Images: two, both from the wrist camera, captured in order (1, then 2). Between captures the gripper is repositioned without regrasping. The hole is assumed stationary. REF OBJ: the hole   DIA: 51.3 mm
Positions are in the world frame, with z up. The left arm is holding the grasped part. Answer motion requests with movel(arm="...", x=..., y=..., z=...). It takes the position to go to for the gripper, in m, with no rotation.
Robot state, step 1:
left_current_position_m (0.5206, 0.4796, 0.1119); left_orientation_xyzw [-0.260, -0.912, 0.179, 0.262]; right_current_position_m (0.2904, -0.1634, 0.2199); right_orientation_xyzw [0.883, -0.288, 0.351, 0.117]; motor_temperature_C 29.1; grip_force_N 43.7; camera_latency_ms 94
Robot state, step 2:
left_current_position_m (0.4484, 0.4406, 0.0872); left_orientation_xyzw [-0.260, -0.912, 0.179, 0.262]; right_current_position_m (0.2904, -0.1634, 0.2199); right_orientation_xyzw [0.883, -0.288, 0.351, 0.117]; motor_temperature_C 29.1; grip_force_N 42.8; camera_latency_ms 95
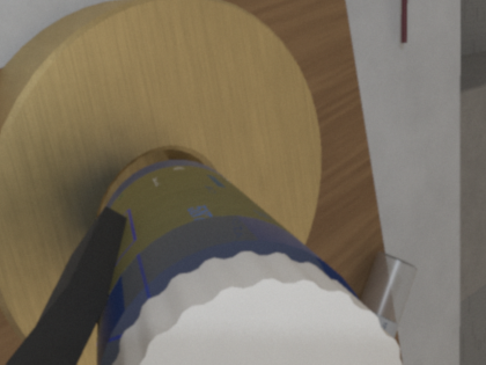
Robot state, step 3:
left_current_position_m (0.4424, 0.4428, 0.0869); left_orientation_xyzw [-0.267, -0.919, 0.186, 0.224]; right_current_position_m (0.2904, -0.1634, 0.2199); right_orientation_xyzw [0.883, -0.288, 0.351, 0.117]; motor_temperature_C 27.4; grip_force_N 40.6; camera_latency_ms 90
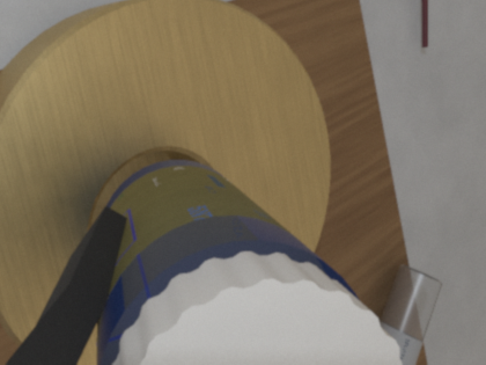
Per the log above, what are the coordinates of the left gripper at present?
(0.4424, 0.4428, 0.0869)
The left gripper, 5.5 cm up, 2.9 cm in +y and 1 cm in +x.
movel(arm="left", x=0.4524, y=0.4718, z=0.1419)
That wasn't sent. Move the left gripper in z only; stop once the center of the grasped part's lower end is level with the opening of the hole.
movel(arm="left", x=0.4424, y=0.4428, z=0.0758)
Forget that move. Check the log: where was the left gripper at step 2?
(0.4484, 0.4406, 0.0872)
